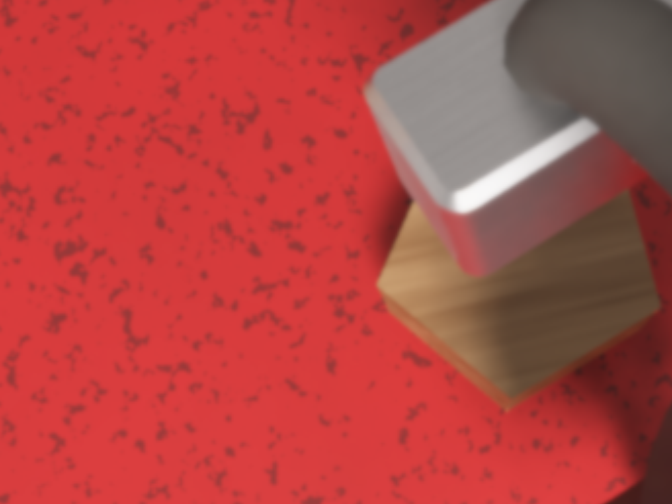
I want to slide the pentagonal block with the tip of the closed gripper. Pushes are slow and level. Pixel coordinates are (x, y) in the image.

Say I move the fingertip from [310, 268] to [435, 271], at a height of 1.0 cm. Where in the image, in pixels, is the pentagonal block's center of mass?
[518, 268]

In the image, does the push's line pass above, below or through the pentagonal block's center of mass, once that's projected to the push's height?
Through it

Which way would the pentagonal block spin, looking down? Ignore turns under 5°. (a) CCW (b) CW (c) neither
c
